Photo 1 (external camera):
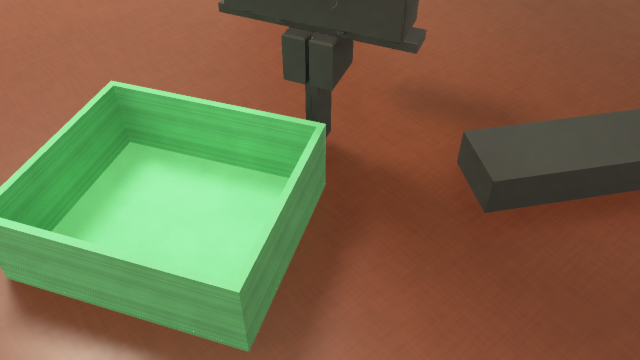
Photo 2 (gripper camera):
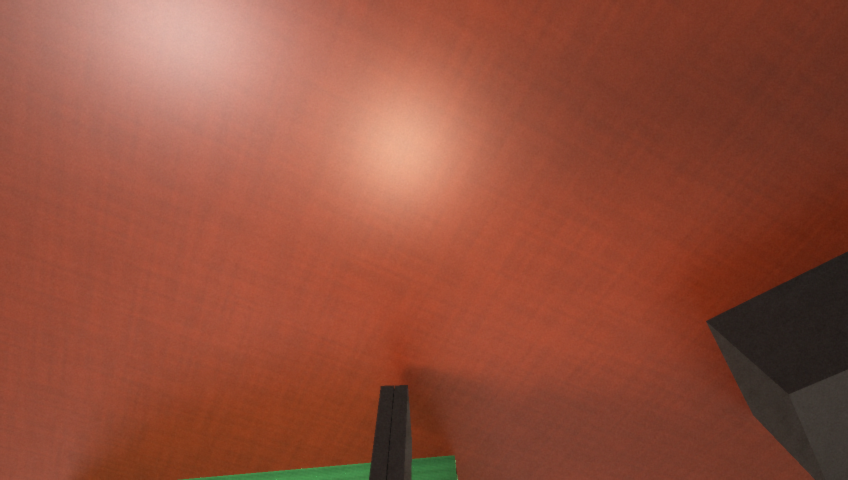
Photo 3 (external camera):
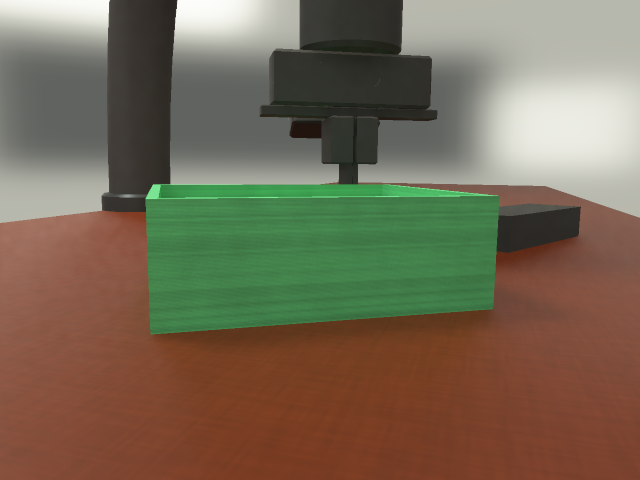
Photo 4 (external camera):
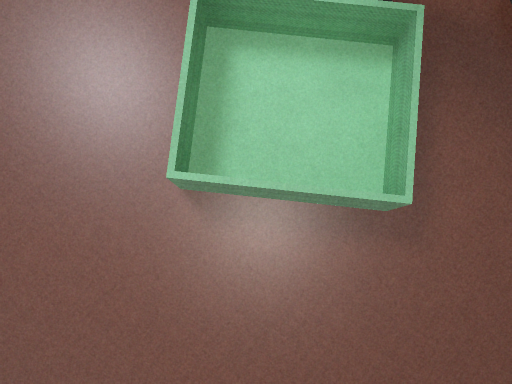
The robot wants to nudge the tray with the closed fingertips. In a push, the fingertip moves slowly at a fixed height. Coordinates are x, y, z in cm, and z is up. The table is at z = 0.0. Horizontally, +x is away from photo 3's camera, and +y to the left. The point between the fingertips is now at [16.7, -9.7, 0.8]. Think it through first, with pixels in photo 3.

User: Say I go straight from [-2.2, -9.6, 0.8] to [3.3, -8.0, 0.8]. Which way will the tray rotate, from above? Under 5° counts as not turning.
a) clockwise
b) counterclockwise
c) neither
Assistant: Center of mass: [300, 252]
Path: [374, 330] to [321, 288]
The line of the push goes through the center of mass.
That leaves almost no lever to turn it.
Answer: c
